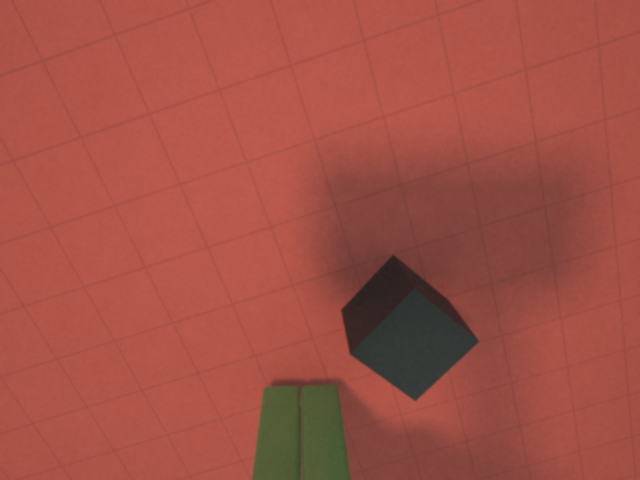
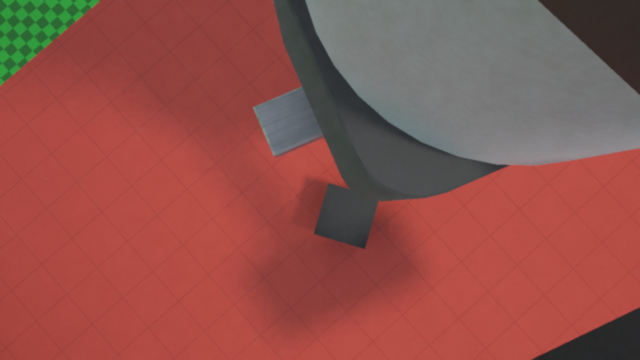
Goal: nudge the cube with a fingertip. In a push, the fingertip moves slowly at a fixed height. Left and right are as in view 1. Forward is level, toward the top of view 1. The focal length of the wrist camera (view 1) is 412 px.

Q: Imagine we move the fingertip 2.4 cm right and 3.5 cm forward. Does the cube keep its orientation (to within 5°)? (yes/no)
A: no

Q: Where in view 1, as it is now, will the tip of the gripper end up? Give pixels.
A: (383, 296)

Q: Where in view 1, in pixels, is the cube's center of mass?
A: (403, 324)

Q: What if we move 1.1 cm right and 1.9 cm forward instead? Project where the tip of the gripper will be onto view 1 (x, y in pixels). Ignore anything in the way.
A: (338, 347)
